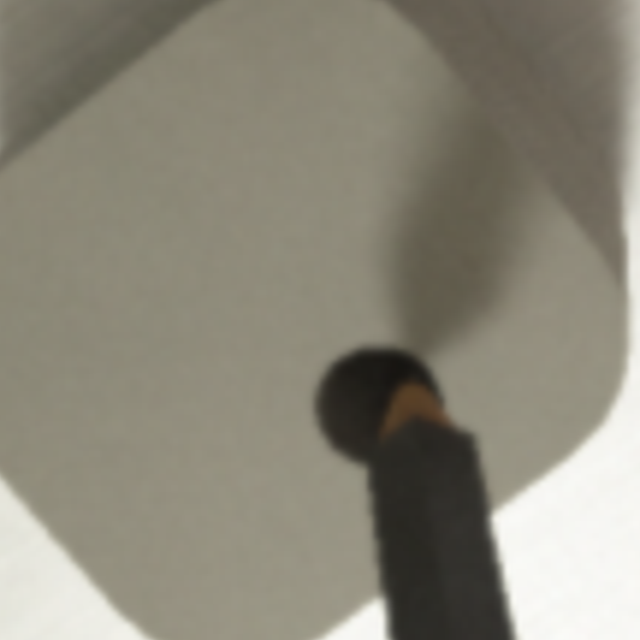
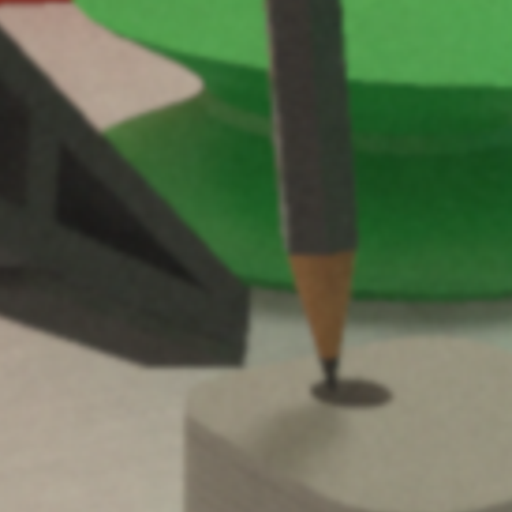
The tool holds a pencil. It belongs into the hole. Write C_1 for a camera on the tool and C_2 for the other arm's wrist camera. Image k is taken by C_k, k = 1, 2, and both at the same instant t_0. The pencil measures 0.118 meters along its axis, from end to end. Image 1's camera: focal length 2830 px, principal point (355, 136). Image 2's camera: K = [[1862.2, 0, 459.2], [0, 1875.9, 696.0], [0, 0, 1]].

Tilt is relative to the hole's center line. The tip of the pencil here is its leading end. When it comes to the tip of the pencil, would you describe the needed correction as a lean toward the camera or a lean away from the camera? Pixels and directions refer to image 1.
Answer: Away
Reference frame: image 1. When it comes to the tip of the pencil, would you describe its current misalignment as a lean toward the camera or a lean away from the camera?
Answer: Toward
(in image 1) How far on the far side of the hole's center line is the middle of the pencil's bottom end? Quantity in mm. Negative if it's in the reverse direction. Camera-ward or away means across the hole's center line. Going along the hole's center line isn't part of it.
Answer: -3
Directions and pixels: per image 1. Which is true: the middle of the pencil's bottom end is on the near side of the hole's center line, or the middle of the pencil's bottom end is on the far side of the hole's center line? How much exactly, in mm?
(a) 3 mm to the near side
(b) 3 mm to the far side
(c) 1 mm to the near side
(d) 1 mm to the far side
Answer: a
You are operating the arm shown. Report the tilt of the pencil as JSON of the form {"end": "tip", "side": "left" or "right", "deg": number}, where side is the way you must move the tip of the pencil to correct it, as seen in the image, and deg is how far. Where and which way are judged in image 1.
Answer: {"end": "tip", "side": "right", "deg": 8.2}
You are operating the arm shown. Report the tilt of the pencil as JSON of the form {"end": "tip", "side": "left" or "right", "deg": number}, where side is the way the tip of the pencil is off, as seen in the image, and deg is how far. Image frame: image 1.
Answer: {"end": "tip", "side": "left", "deg": 8.2}
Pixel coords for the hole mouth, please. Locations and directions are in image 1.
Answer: (379, 407)
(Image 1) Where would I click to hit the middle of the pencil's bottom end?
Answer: (409, 378)
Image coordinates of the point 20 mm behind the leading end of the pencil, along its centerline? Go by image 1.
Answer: (429, 502)
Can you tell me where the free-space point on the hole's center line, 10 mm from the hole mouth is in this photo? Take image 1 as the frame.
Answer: (369, 454)
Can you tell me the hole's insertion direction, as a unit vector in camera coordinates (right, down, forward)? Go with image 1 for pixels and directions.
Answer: [0.08, -0.24, 0.97]
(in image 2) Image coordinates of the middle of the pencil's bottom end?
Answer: (331, 390)
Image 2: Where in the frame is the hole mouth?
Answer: (351, 392)
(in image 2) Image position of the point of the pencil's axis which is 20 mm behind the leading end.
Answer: (318, 205)
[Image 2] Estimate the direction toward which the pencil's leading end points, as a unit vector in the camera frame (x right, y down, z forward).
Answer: [0.04, 0.91, 0.42]
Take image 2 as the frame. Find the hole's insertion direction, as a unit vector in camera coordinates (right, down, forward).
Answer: [-0.09, 0.86, 0.50]
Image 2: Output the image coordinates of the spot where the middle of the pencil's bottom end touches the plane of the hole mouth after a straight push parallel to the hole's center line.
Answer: (331, 400)
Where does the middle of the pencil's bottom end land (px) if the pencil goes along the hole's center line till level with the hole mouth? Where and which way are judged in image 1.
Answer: (410, 372)
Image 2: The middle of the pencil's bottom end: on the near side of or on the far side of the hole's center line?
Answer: near side
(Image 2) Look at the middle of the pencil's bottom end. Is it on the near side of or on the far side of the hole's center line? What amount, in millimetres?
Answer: 3 mm to the near side
